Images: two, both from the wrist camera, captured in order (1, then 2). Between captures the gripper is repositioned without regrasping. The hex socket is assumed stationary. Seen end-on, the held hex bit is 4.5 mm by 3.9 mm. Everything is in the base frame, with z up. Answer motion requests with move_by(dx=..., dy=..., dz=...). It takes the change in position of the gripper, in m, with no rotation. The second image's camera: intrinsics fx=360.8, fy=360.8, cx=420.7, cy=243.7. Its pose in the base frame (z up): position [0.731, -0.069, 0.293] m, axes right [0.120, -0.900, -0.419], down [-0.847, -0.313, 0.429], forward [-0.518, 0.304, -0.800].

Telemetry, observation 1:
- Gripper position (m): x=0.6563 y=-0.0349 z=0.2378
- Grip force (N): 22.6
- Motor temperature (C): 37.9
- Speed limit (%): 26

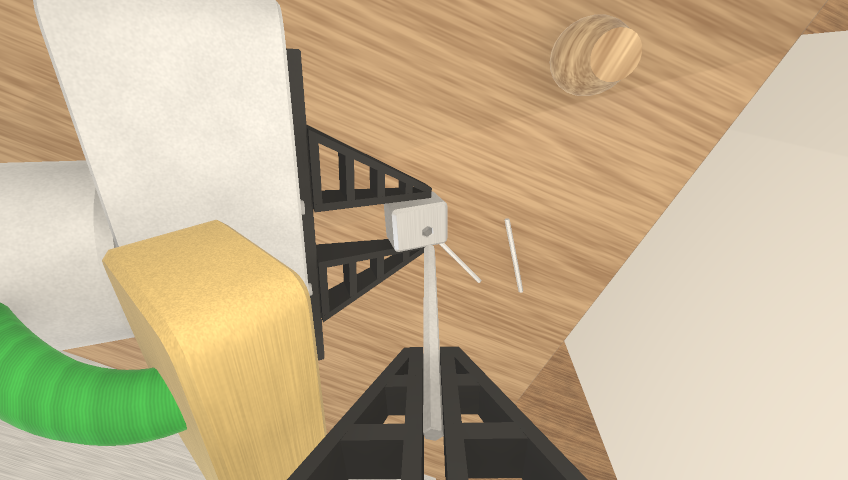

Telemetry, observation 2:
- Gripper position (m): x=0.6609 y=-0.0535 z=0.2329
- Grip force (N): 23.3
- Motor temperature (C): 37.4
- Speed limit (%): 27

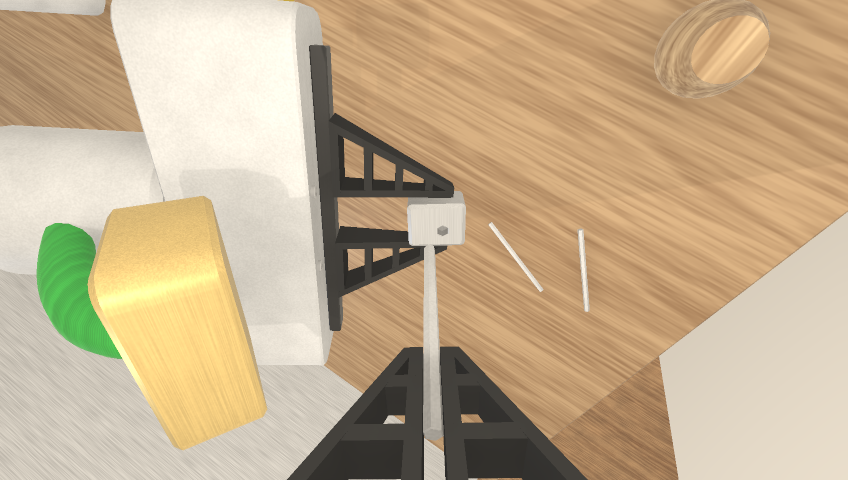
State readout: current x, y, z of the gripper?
x=0.6609 y=-0.0535 z=0.2329
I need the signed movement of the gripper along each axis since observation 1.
x=0.0046 y=-0.0186 z=-0.0049
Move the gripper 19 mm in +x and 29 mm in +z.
move_by(dx=0.0190, dy=0.0000, dz=0.0290)
